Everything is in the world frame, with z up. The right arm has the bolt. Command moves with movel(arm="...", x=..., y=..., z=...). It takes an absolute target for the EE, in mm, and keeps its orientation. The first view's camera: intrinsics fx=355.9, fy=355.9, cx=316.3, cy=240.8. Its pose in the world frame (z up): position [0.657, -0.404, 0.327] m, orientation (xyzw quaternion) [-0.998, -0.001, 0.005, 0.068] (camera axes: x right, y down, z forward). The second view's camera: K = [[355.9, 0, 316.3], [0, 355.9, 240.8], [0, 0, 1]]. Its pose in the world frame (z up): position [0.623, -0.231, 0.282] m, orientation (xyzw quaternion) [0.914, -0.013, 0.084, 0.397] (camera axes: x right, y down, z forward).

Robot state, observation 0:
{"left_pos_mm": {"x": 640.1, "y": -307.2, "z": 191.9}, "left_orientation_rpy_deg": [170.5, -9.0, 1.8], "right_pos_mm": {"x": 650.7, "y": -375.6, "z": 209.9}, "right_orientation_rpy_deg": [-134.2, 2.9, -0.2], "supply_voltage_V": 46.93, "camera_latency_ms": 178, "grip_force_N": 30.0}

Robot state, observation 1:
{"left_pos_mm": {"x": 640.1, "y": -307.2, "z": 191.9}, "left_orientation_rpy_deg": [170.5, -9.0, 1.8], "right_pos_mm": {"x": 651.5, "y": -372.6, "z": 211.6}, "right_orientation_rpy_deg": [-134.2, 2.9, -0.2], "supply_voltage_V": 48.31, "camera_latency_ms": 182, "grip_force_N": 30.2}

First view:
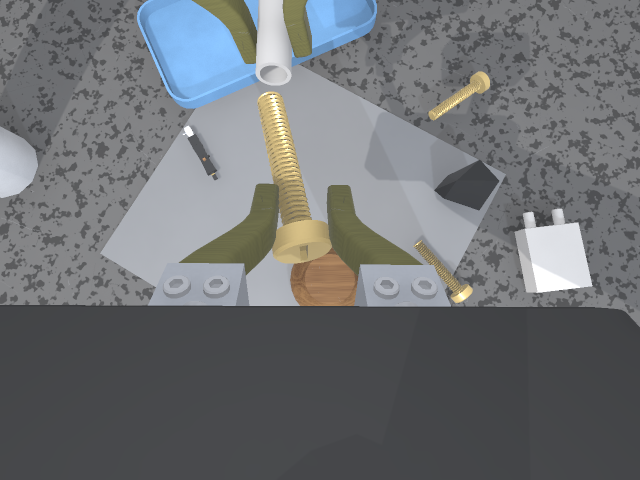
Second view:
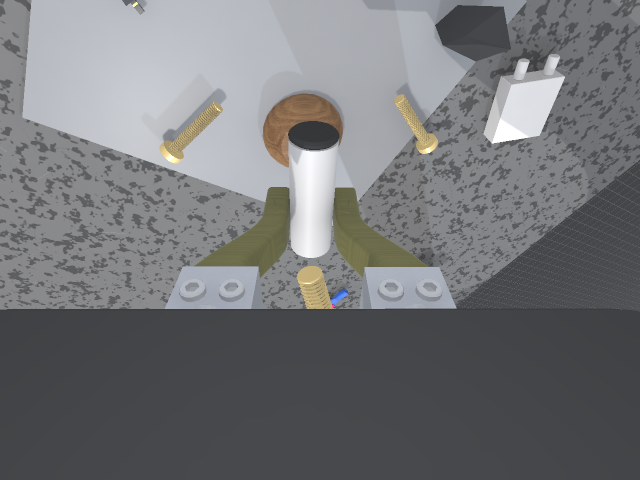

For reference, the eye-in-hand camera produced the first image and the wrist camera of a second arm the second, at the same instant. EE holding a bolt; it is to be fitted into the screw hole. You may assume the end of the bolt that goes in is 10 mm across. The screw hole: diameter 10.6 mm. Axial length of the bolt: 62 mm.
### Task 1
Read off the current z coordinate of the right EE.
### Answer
211.6
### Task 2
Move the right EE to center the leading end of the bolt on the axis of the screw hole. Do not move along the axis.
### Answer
movel(arm="right", x=652.1, y=-372.7, z=209.0)
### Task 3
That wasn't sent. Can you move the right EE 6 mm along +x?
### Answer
movel(arm="right", x=657.5, y=-372.6, z=211.6)
